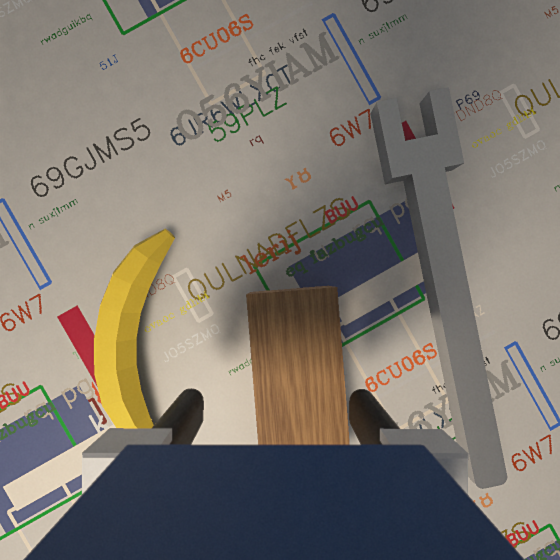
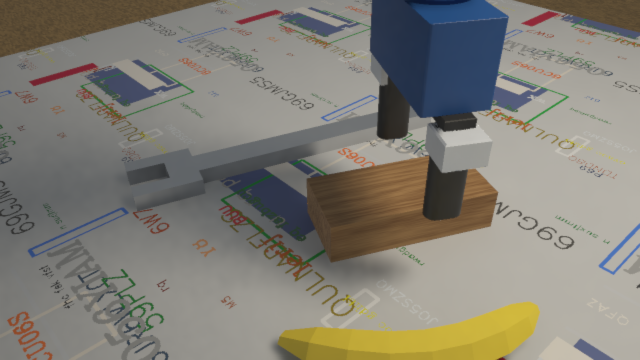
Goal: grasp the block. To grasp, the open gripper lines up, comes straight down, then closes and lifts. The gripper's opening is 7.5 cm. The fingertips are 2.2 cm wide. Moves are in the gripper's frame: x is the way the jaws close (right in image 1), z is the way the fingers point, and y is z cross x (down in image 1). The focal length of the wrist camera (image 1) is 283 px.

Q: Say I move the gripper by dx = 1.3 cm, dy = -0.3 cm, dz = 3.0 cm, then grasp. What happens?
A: It slips out of the fingers as they lift.

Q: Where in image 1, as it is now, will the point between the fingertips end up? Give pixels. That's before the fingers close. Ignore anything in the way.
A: [297, 381]

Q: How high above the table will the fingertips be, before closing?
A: 2.1 cm

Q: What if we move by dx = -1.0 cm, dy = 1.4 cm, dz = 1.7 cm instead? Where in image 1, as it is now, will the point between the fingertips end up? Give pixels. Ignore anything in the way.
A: [259, 418]

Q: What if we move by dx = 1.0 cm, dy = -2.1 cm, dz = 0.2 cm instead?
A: [296, 366]

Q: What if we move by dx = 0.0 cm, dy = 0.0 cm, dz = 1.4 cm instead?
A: [276, 397]

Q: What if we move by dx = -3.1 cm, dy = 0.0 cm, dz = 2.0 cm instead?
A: [223, 393]

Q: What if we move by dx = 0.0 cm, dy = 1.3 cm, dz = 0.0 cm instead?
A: [276, 434]

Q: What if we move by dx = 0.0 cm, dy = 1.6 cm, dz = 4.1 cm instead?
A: [276, 404]

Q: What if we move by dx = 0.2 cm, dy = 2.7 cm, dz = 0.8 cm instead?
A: [279, 450]
